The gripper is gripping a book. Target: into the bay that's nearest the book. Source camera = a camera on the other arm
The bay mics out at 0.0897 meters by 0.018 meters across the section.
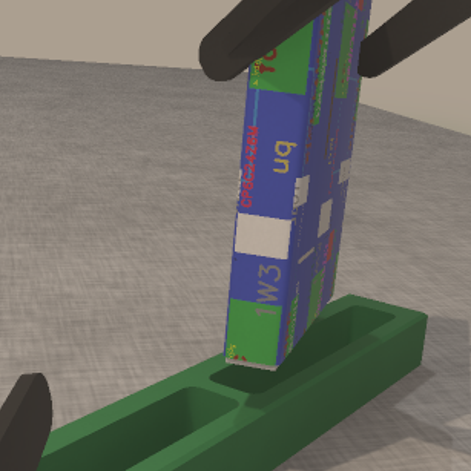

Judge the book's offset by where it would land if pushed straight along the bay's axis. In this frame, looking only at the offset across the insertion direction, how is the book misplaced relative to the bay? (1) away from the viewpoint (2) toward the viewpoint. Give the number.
2
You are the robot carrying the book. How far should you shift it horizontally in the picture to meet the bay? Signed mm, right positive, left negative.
+8.7 mm
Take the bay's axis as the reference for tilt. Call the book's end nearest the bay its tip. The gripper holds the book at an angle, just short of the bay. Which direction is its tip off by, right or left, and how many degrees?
Left, 2 degrees
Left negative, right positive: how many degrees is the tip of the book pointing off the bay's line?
-2°
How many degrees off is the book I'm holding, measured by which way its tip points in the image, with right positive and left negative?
-2°
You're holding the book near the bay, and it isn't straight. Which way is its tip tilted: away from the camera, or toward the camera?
toward
